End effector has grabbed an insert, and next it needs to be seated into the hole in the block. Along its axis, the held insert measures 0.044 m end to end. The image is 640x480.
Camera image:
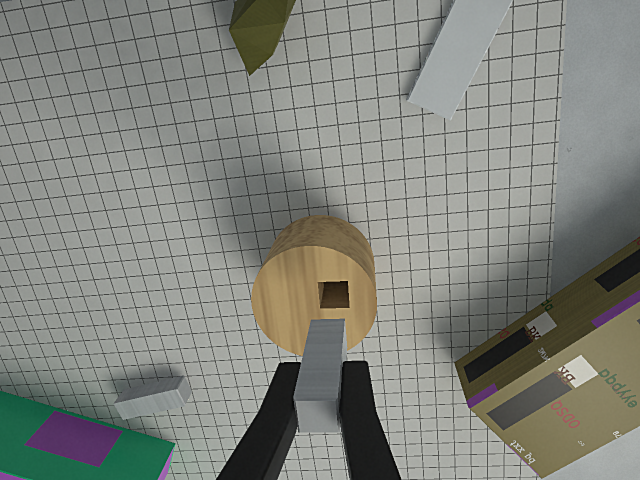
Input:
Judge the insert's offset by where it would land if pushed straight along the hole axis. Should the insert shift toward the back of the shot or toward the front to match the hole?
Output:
Toward the front

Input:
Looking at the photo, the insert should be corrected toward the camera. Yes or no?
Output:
Yes
